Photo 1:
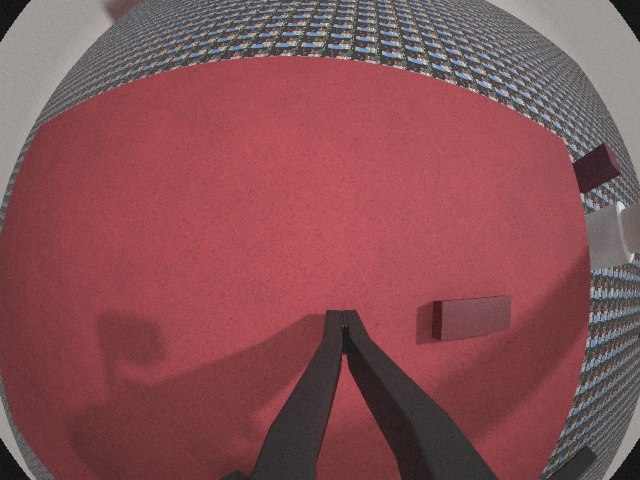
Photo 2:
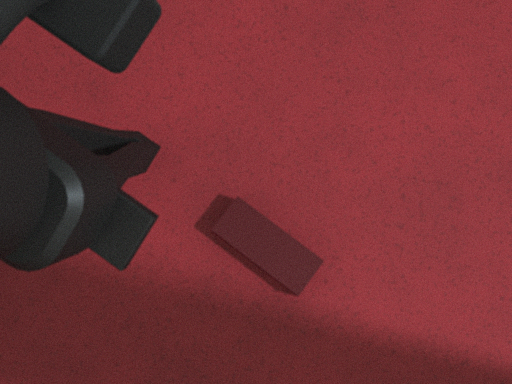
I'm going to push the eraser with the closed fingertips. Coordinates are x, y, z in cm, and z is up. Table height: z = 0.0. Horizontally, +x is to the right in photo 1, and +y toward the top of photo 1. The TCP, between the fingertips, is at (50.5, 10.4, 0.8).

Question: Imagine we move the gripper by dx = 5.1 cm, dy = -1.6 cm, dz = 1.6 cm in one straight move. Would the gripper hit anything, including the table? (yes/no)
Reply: no
